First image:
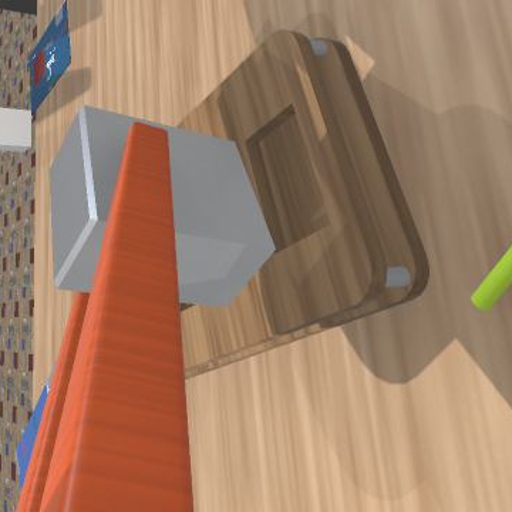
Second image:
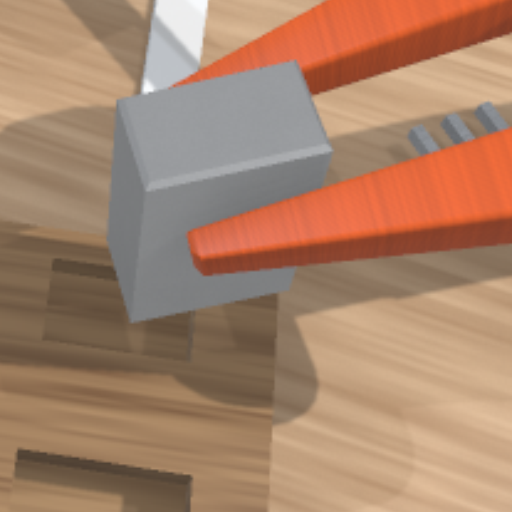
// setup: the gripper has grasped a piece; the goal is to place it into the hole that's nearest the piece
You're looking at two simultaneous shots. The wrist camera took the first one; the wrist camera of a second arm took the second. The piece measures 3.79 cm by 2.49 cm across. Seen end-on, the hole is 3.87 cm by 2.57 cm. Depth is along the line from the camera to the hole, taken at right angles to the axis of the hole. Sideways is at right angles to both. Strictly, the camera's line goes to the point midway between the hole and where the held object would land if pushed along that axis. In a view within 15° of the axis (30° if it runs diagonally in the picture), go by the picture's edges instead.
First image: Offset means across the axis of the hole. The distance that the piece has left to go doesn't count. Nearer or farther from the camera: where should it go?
farther
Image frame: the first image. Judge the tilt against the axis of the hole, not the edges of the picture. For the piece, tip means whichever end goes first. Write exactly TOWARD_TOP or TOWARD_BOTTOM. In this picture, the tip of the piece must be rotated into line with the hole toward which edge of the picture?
TOWARD_TOP
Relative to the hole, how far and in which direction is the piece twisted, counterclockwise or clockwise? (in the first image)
It's twisted 18° counterclockwise.
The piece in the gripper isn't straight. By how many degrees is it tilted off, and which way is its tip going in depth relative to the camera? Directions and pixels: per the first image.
4°, tip toward the camera
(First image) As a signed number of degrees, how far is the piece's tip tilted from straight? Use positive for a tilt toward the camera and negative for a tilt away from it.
+4°
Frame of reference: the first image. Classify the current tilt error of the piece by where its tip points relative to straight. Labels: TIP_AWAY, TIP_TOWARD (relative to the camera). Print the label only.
TIP_TOWARD
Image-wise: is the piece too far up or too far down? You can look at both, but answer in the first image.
Too far down
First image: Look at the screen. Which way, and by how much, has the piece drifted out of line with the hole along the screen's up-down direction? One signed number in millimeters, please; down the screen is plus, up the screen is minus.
+12.7 mm
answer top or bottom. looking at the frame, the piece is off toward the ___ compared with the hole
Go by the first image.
bottom
